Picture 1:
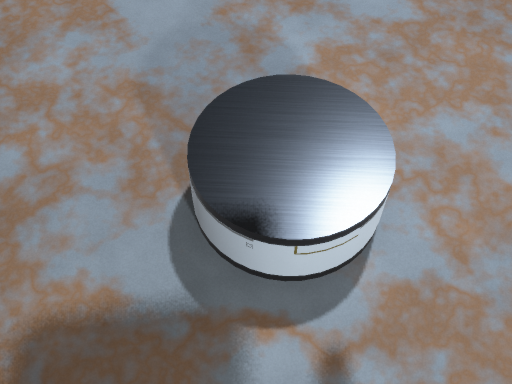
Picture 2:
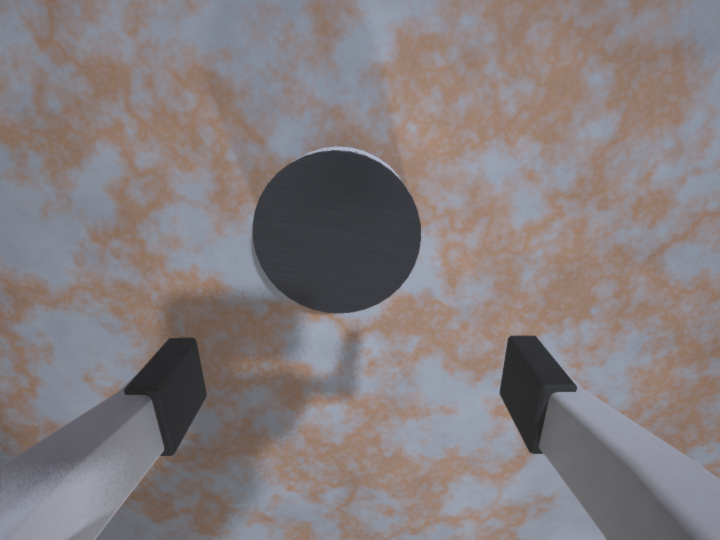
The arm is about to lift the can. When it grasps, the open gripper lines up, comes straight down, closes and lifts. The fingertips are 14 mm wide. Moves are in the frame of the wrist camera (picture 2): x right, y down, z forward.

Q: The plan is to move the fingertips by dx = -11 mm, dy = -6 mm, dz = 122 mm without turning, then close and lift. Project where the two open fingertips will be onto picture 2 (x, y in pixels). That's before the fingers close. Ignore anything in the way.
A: (273, 300) and (400, 300)

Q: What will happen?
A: It slips out as the fingers close.

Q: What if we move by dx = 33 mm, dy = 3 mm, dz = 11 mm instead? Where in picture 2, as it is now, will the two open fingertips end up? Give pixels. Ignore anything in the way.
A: (343, 367) and (611, 365)

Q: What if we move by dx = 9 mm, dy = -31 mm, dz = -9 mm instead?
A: (226, 234) and (560, 231)

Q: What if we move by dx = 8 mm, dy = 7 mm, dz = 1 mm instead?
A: (236, 393) and (532, 391)

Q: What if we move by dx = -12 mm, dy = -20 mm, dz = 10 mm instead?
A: (174, 282) and (444, 280)

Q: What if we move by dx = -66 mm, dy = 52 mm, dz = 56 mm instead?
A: (93, 462) and (278, 461)

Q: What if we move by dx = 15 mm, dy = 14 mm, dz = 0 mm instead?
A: (263, 424) and (563, 422)

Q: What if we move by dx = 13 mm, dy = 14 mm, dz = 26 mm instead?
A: (281, 391) and (513, 390)
